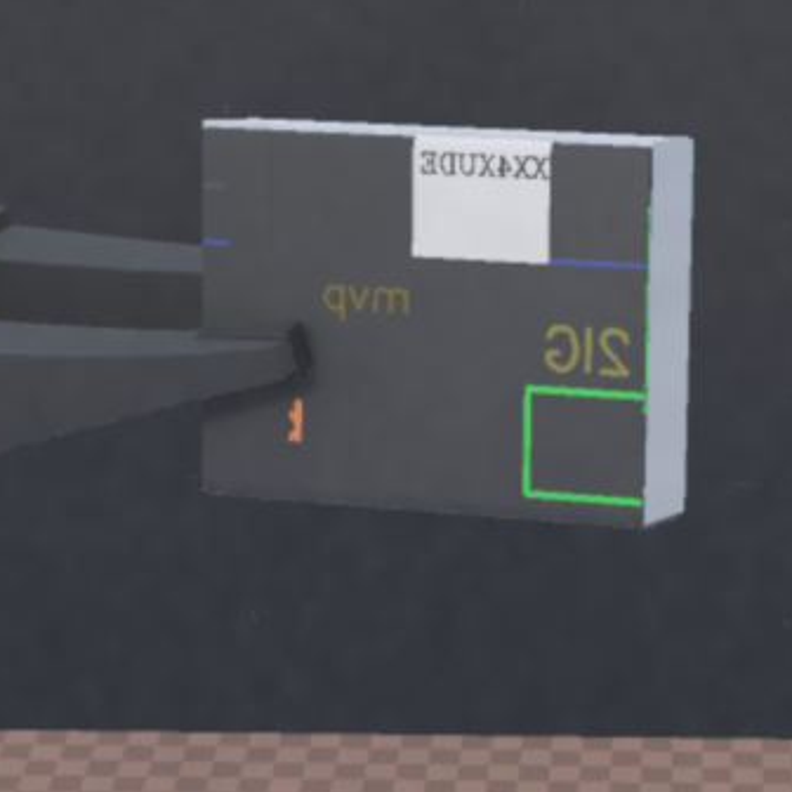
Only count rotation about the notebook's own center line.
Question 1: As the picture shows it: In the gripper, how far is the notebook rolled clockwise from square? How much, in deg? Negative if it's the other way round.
17
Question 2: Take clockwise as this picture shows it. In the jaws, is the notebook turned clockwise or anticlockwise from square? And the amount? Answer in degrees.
17° clockwise
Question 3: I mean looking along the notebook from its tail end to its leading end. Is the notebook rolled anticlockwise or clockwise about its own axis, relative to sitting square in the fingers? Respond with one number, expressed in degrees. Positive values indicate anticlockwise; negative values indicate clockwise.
17
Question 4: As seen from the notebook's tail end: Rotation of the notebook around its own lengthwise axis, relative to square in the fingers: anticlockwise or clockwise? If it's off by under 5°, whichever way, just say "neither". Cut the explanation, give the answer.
Anticlockwise
